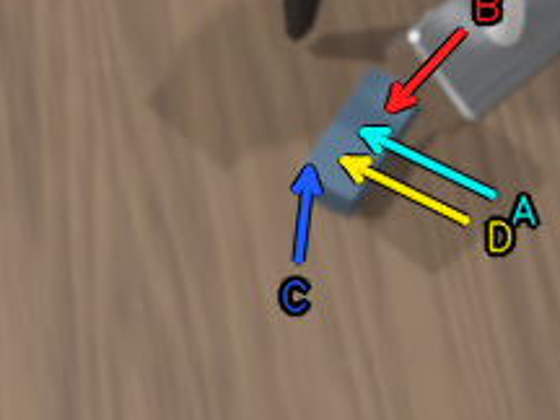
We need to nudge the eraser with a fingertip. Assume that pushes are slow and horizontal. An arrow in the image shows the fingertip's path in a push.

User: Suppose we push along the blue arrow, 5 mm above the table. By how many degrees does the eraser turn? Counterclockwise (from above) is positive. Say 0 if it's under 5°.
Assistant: -16
